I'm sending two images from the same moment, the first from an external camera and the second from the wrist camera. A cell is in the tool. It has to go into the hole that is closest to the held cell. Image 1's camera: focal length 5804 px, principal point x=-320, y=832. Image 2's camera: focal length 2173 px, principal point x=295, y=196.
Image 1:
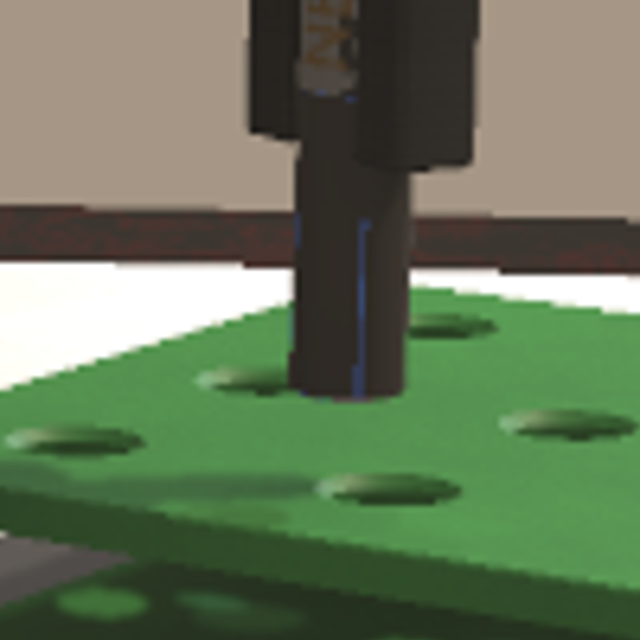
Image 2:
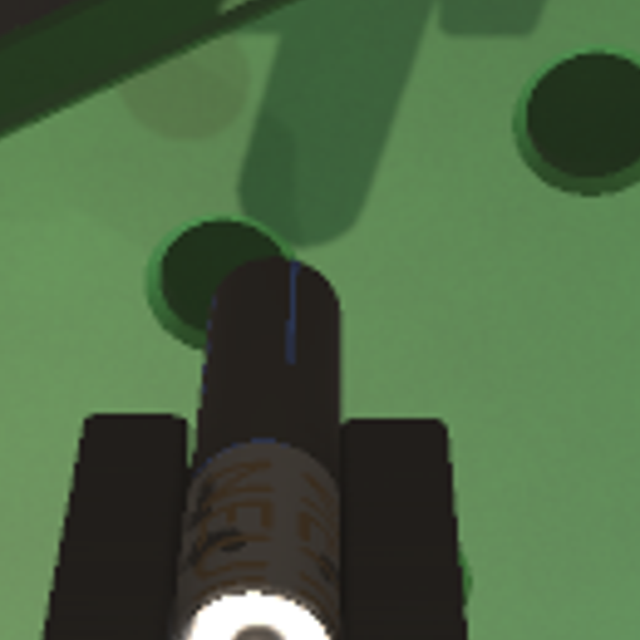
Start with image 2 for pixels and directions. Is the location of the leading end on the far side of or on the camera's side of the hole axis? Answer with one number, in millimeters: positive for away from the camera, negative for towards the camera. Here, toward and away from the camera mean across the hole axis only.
-2.2
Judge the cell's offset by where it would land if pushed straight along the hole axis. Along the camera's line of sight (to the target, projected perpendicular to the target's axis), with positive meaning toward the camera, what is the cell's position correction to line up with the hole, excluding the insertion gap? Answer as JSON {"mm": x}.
{"mm": -2.2}
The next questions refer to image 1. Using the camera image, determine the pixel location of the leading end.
x=346, y=391
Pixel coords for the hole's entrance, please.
x=389, y=489
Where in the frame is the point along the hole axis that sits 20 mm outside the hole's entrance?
x=396, y=270
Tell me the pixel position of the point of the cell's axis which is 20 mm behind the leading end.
x=354, y=171
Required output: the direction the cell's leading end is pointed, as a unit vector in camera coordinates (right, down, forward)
[0.00, 0.96, 0.29]
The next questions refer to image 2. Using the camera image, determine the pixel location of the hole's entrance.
x=224, y=285
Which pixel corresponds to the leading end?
x=275, y=313
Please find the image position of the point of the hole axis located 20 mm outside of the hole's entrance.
x=212, y=409
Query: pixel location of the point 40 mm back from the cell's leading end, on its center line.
x=257, y=617
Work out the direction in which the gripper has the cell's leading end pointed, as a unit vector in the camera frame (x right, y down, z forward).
[0.02, -0.43, 0.90]
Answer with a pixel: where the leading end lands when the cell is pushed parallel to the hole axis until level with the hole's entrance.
x=277, y=264
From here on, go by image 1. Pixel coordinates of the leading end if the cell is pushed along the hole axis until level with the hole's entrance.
x=343, y=481
